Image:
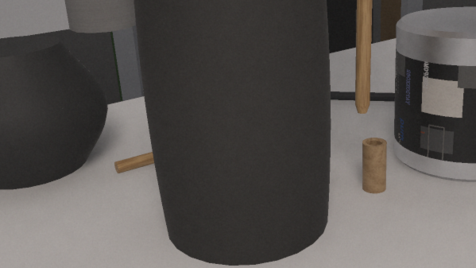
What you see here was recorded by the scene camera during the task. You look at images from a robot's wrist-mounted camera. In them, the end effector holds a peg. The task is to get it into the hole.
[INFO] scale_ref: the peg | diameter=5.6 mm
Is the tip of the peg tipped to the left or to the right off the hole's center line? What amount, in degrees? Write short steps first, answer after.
Tip at (362, 112)
30 mm back along its center line: (363, 34)
If it were straight, that would be at (362, 35)
The difference has a component of 1.6 px to the right
At about 2.74 px/mm, that's 1.6 / 2.74 = 0.6 mm
Its top leans asin(0.6 / 30) = 1° that way, so its tip points to the left
Answer: Left, 1 degree
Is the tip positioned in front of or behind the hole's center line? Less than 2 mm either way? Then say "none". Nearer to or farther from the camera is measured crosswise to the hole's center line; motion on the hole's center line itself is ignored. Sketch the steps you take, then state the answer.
Tip at (362, 112), hole at (374, 142)
Gap along the axis ≈ 14.4 mm
Pushed straight in, it lands at (362, 147)
Its miss has a component of 5.1 px toward the viewer
Scale that way ≈ 0.97 px/mm
Offset = 5.1 / 0.97 = 5.3 mm
Answer: In front
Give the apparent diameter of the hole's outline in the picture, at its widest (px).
15 px
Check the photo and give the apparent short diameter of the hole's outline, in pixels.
6 px
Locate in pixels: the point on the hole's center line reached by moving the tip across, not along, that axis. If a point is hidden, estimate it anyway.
(374, 108)
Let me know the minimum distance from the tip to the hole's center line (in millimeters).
7.1 mm
